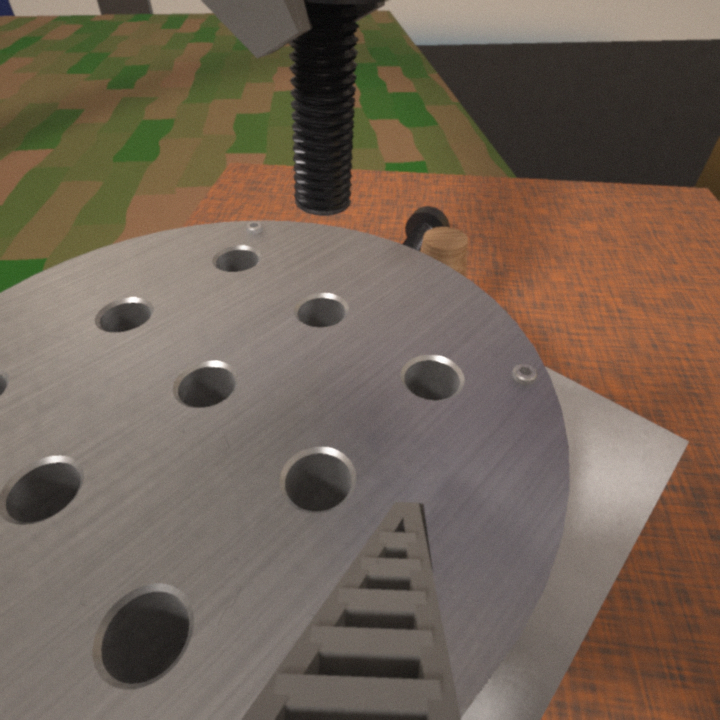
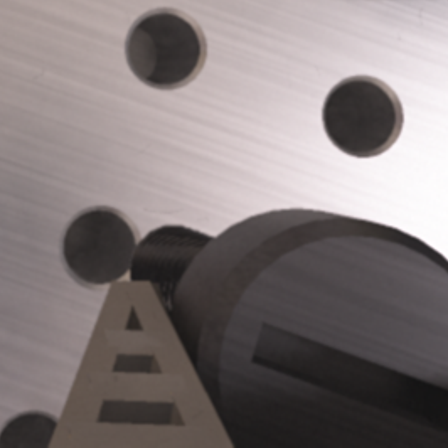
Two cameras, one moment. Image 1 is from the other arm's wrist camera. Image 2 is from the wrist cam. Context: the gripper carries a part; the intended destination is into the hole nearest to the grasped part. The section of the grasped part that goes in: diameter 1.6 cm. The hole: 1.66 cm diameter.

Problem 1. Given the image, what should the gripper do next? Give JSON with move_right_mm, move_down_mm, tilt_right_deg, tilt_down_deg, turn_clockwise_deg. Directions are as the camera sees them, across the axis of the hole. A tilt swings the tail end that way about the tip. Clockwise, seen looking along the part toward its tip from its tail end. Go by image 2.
{"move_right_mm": -2.9, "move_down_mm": 4.2, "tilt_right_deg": 1, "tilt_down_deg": 3, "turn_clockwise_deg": 0}

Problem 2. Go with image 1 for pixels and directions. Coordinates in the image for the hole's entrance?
x=321, y=309

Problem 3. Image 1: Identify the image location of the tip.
x=322, y=203

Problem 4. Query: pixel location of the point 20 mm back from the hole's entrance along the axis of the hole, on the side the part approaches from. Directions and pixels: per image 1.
x=318, y=259

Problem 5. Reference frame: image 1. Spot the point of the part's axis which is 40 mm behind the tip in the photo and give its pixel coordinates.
x=323, y=34

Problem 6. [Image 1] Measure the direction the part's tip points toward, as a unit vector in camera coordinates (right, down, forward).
[-0.06, 0.72, 0.69]

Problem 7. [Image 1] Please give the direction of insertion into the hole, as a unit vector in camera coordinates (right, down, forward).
[0.00, 0.72, 0.70]

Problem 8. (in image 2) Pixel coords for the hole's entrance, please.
x=100, y=248

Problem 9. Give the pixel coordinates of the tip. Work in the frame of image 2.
x=173, y=270

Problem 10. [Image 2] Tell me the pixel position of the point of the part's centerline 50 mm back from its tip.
x=312, y=351

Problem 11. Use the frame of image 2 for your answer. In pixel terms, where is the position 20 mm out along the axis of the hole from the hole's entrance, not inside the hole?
x=124, y=268

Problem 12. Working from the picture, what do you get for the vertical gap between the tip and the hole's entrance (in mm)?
41.1 mm

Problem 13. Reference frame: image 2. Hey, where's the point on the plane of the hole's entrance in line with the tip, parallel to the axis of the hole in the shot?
x=113, y=229

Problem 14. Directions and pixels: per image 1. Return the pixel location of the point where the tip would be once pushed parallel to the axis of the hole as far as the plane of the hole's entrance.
x=328, y=317
